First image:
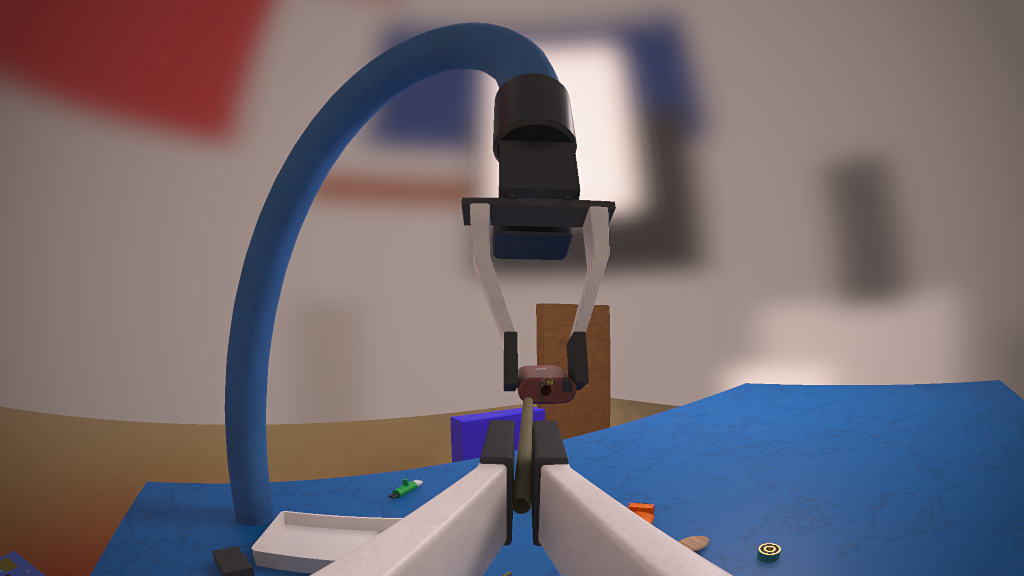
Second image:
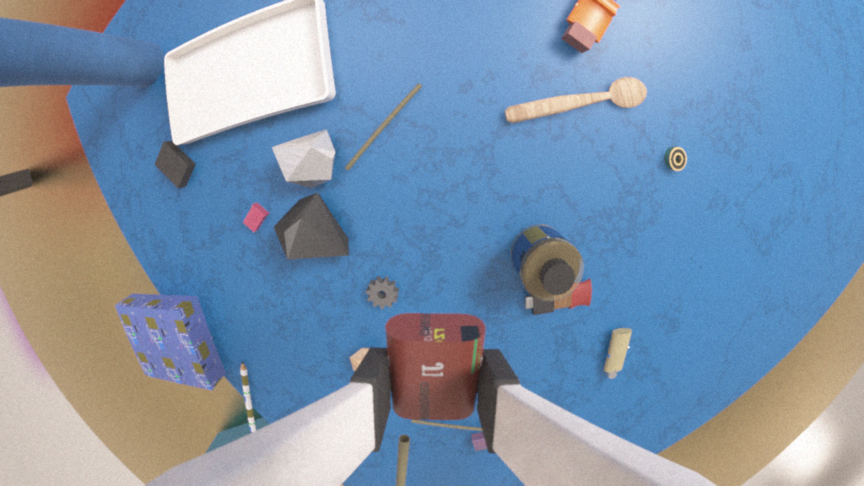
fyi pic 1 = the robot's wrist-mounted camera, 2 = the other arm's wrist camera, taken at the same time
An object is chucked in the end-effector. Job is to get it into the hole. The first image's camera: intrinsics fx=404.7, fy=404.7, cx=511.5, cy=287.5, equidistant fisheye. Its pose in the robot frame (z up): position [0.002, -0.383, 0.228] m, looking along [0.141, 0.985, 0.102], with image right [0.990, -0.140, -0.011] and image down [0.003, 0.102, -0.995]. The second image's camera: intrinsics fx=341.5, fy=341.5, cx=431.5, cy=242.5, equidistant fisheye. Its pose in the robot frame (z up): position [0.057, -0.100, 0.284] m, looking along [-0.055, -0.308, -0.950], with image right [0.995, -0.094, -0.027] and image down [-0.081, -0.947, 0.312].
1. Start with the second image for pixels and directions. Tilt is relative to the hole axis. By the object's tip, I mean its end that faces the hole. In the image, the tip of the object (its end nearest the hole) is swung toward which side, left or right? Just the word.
right
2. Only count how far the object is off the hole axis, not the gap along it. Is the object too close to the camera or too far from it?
Too far
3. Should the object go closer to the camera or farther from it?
Closer
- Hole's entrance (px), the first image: (546, 390)
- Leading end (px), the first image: (528, 402)
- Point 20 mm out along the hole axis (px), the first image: (551, 400)
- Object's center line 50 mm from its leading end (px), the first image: (525, 440)
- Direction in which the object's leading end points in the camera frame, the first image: [0.05, 0.03, 1.00]
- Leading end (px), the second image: (404, 438)
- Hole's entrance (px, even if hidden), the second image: (431, 408)
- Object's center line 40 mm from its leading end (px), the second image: (400, 482)
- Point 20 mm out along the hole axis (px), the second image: (430, 439)
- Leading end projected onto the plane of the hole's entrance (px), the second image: (401, 406)
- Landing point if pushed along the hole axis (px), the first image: (525, 391)
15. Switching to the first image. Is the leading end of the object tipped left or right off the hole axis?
Right
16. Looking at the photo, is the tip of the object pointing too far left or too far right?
It's pointing too far right.
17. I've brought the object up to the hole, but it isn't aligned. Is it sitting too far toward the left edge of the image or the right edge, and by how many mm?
The left edge, 10.4 mm
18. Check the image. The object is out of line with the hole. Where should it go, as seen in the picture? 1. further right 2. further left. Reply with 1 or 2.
1
